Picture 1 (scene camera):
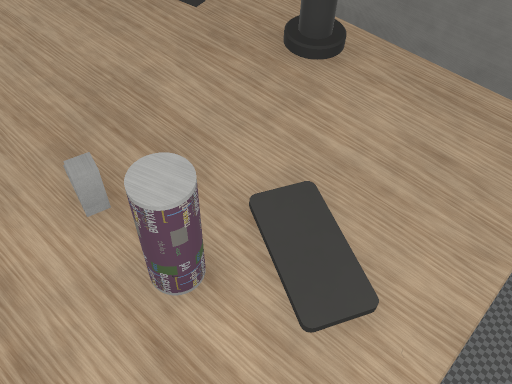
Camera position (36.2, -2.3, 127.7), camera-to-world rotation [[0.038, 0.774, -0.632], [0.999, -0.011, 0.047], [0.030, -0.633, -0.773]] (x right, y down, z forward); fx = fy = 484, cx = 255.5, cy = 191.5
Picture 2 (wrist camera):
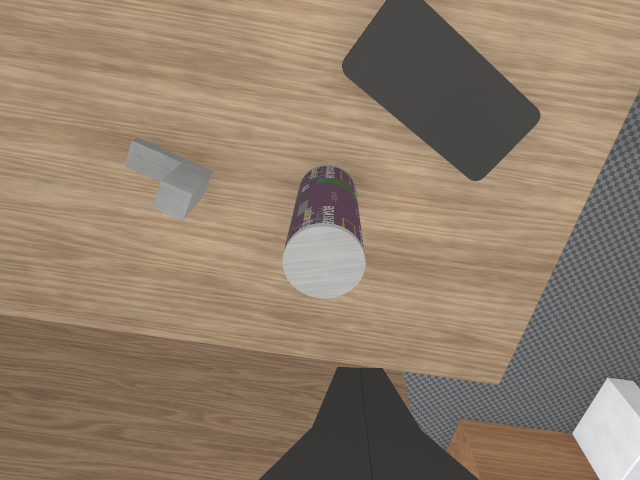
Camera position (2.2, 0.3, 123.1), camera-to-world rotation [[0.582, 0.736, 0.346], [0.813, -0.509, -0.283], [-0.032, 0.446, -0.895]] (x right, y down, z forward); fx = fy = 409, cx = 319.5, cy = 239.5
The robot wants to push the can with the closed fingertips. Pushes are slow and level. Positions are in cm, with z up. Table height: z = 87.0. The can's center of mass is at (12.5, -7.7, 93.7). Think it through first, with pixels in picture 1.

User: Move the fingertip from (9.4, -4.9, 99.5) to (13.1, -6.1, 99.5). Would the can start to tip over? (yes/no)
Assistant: Center of mass: (170, 230)
Path: (200, 155) to (182, 192)
The push is 12.5 cm up, and the edge of the base is 2.6 cm past the center of mass.
Tipping takes table friction over about 0.2, and most tables have more.
Answer: yes
